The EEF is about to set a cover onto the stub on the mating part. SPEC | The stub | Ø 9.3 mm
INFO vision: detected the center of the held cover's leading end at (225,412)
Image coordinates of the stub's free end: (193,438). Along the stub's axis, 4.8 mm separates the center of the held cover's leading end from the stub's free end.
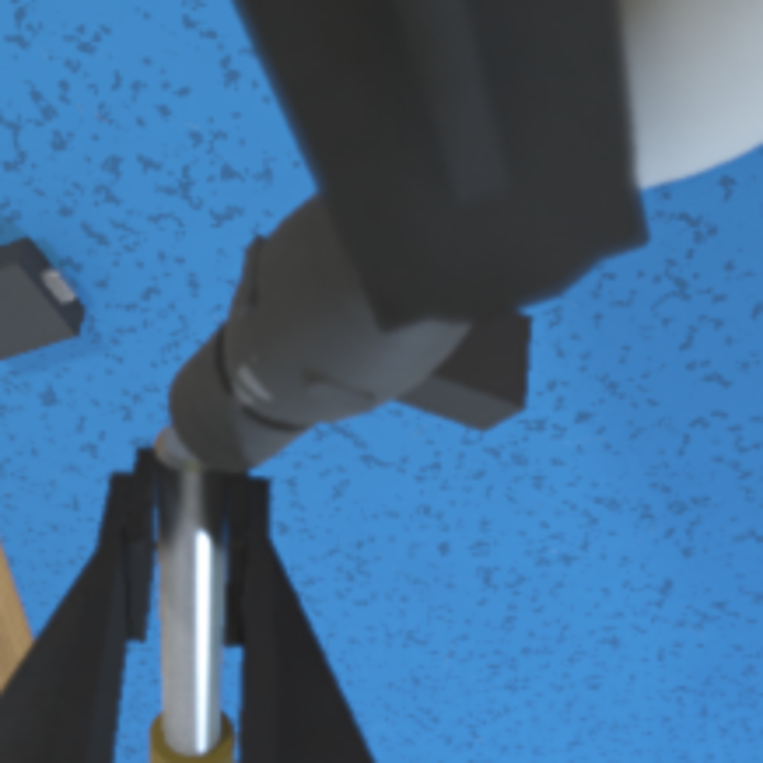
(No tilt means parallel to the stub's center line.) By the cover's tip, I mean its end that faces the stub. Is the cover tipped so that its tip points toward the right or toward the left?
Its tip points toward the left.

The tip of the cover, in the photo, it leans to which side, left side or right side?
left

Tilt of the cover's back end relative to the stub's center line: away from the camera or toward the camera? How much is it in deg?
Toward, 25 degrees

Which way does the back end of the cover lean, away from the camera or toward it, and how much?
Toward the camera, 25 degrees.

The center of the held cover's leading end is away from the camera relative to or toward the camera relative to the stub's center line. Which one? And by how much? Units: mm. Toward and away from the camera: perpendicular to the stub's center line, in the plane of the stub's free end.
Toward, 0.6 mm

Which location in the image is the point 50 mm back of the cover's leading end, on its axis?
(480,187)

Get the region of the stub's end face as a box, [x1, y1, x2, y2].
[162, 417, 223, 459]

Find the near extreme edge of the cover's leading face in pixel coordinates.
(214,469)

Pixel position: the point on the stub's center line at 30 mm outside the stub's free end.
(193,219)

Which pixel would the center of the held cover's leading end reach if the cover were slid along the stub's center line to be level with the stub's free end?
(224,442)
